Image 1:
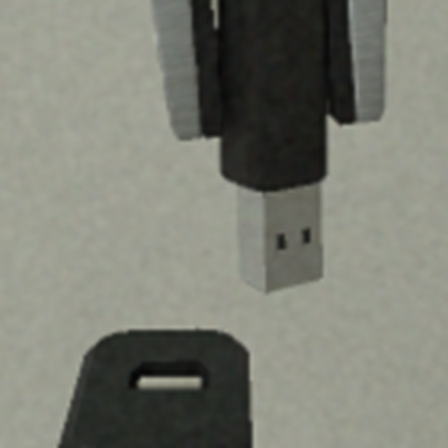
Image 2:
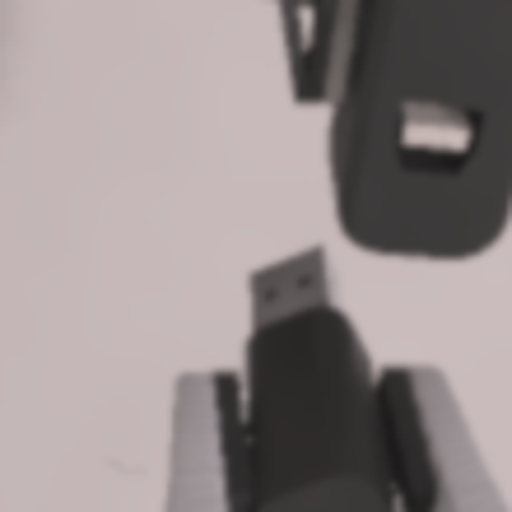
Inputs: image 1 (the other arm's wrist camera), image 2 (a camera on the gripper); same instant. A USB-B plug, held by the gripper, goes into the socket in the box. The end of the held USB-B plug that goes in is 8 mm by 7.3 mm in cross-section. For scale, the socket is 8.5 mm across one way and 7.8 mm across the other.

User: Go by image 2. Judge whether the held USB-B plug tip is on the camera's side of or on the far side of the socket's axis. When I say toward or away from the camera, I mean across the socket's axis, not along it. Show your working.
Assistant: Image 2: tip at (300, 284), socket at (436, 140)
Image 1: tip at (276, 278), socket at (169, 374)
Let g be the gap along the axis, d the offset away from image 2's camera, and s the offset to the right in image 2
s ≈ -16.2 mm
In image 2 it looks 10.4 mm out along the axis: 0.51 g + 0.85 d + 0.1 s = 10.4
In image 1 it looks 10.3 mm out along the axis: 0.93 g + 0.35 d - 0.1 s = 10.3
Solving: g = 5.2 mm, d = 11.0 mm
=> far side

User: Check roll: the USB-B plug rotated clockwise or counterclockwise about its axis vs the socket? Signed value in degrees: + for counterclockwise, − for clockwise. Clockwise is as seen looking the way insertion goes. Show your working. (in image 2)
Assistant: Across its tip, its midline runs from (264, 298) to (336, 269)
Matched to the socket, that would run from (260, 280) to (338, 288)
So it's rolled about 33° counterclockwise
=> +33

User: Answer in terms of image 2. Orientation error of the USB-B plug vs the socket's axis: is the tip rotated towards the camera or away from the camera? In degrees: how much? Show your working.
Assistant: Tip at (300, 284)
30 mm back along its center line: (321, 478)
If it were straight, that would be at (319, 488)
The difference has a component of 8.8 px towards the camera
At about 8.51 px/mm, that's 8.8 / 8.51 = 1.0 mm
Its back end leans asin(1.0 / 30) = 2° that way, so its tip points away from the camera
=> away, 2 degrees

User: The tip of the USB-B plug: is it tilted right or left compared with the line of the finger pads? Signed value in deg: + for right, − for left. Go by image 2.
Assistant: +3

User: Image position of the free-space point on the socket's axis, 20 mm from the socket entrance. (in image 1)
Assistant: (164, 188)

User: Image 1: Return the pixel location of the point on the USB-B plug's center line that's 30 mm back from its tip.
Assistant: (270, 22)

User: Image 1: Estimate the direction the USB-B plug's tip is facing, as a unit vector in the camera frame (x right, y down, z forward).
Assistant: [0.03, 0.99, 0.15]

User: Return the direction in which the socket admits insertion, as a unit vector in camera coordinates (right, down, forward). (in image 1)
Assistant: [0.03, 0.99, 0.11]

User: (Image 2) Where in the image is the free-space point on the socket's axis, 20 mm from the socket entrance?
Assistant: (467, 251)

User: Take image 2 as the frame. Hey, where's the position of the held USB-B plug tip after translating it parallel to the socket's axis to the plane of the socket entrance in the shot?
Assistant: (297, 255)

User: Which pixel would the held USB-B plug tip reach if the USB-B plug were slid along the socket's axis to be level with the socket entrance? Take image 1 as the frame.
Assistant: (277, 322)

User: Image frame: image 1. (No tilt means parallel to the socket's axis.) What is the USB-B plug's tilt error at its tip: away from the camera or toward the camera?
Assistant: The tip is off by 2° away from the camera.

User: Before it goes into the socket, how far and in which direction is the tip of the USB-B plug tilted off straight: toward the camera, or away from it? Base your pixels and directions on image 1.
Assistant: 2° away from the camera

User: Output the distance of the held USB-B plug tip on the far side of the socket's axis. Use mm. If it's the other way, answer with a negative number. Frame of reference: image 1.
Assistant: +15.3

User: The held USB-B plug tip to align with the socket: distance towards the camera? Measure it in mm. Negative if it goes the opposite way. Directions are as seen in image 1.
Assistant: +15.3
